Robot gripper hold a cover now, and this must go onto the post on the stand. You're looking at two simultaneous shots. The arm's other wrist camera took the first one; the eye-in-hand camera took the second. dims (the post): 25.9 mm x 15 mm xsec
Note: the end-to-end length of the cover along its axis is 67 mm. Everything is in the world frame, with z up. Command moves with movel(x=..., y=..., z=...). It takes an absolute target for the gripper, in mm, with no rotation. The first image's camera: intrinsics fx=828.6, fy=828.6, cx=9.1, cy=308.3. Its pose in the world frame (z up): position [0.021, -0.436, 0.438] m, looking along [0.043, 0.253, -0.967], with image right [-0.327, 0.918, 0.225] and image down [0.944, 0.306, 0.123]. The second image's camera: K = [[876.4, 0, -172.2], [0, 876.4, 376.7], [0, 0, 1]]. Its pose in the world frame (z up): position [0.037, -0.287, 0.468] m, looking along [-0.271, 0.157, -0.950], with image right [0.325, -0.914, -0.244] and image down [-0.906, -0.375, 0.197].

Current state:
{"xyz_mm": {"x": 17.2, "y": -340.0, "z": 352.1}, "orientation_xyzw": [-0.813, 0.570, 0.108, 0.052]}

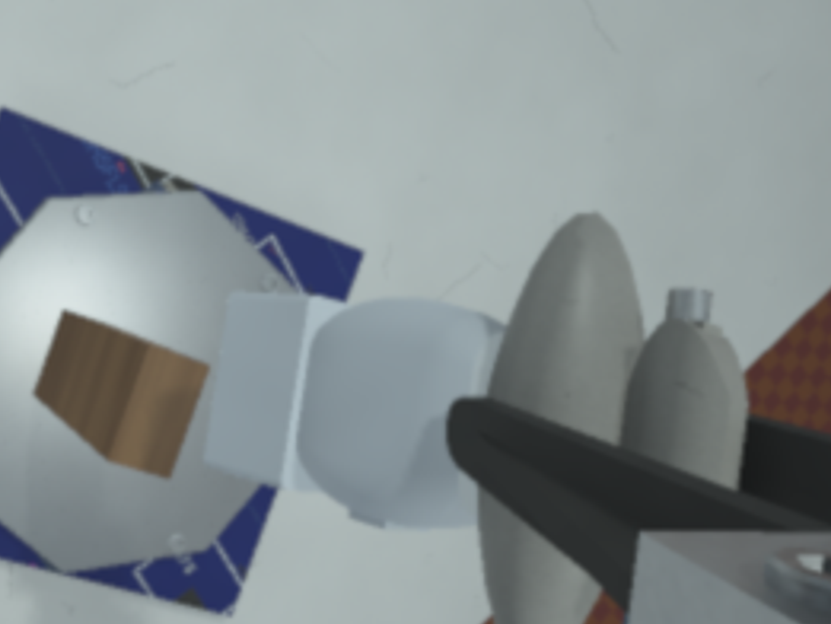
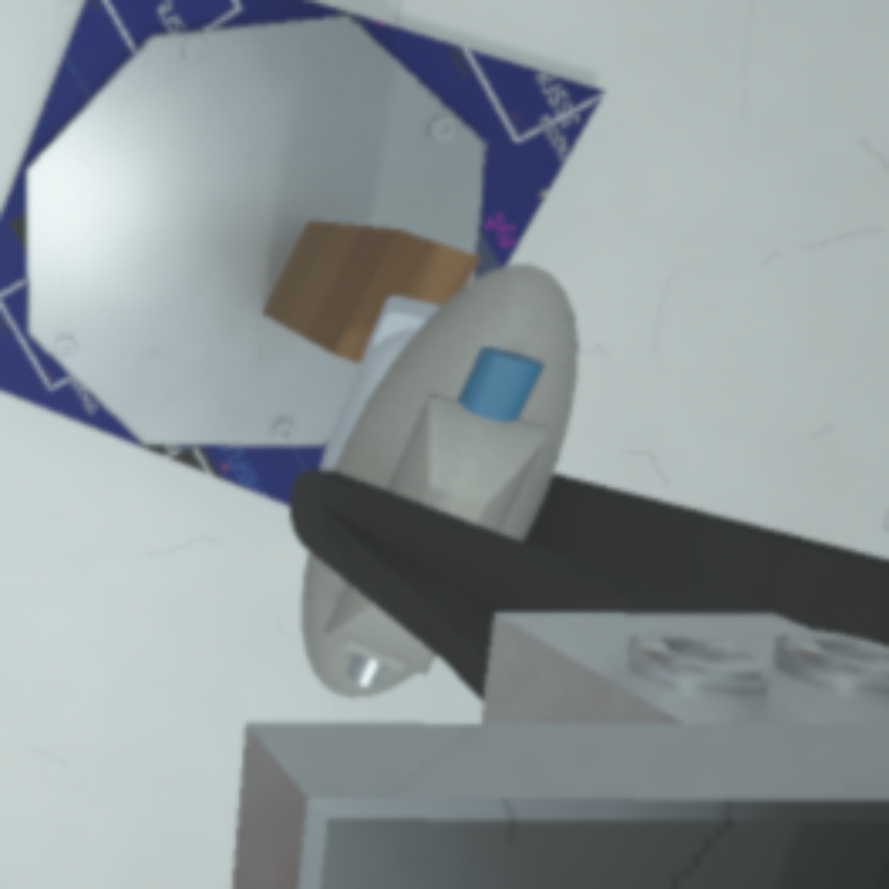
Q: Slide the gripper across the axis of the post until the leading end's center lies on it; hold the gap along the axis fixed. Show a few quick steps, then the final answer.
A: Now at {"x": 17.2, "y": -340.0, "z": 352.1}
Move by {"x": 13.1, "y": -1.5, "z": 0.0}
x: 17.2 + 13.1 = 30.3
y: -340.0 - 1.5 = -341.5
z: 352.1 + 0.0 = 352.1
Answer: movel(x=30.3, y=-341.5, z=352.1)

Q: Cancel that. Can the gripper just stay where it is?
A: movel(x=17.2, y=-340.0, z=352.1)
